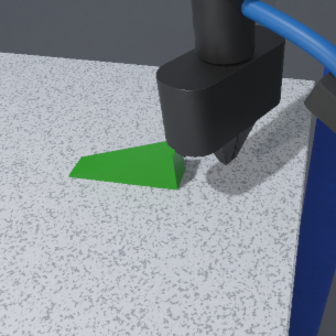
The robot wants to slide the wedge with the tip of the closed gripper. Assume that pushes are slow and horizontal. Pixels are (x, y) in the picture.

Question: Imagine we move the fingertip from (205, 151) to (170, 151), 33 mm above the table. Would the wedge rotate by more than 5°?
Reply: No.
